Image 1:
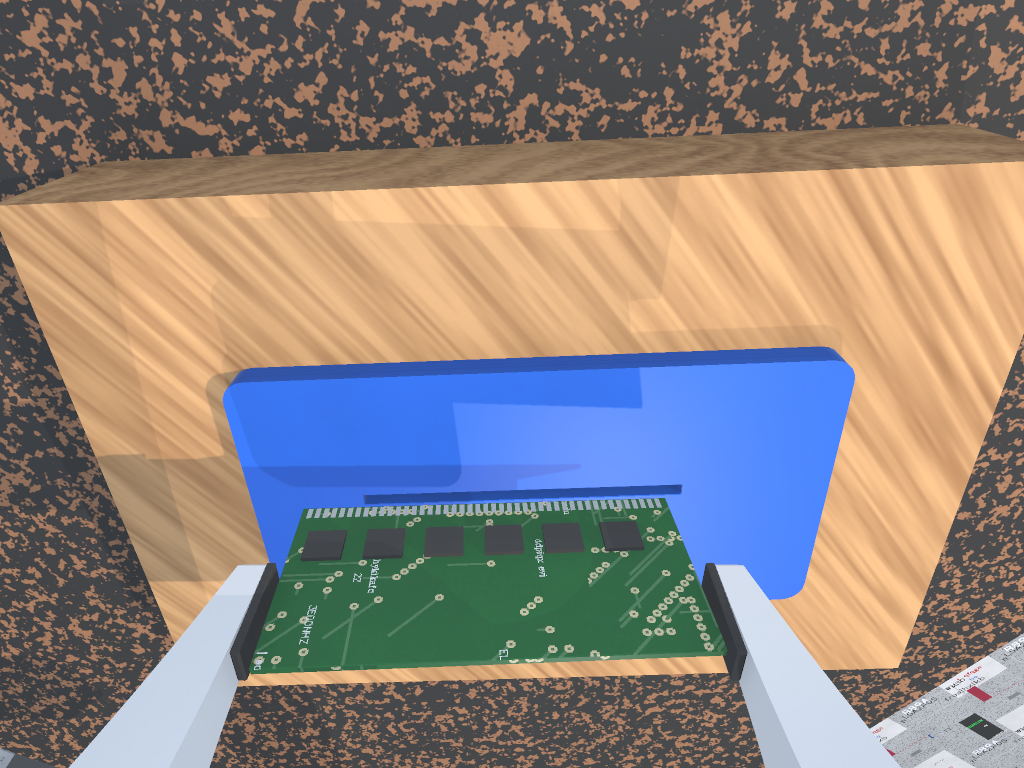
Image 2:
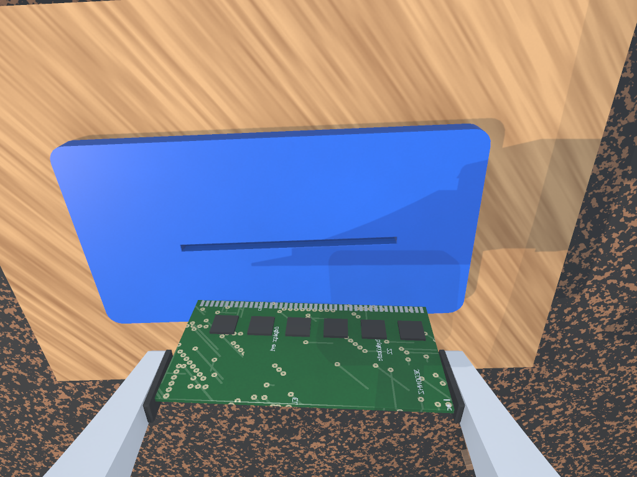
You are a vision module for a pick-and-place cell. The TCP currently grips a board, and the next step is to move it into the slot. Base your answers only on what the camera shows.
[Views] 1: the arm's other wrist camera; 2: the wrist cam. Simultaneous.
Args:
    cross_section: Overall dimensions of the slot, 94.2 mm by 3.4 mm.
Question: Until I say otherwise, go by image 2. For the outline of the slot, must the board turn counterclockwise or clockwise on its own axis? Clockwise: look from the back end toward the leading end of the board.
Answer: Counterclockwise

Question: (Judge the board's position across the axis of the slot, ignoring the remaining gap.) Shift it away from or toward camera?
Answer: Toward

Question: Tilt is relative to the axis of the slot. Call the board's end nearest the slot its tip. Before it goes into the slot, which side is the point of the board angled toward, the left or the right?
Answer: It's angled toward the right.

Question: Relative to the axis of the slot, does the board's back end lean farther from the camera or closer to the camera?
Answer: Farther

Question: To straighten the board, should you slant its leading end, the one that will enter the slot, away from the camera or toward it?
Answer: away

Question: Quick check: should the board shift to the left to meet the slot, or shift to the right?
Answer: It should shift to the left.

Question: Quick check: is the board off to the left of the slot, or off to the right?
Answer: It's off to the right.
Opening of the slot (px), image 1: (521, 494)
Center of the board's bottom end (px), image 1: (486, 505)
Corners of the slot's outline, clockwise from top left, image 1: (365, 495), (679, 485), (678, 494), (367, 504)
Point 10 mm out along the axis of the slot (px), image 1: (522, 517)
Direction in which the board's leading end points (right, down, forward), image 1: [-0.05, -0.48, 0.88]
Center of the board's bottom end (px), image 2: (310, 304)
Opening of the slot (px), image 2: (288, 244)
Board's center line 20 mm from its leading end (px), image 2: (307, 339)
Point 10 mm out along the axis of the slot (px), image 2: (287, 256)
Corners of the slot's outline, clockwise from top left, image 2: (181, 244), (395, 237), (395, 243), (183, 251)
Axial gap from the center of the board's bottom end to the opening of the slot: 22.8 mm
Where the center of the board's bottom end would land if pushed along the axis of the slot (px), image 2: (311, 272)
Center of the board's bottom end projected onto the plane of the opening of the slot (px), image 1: (488, 453)
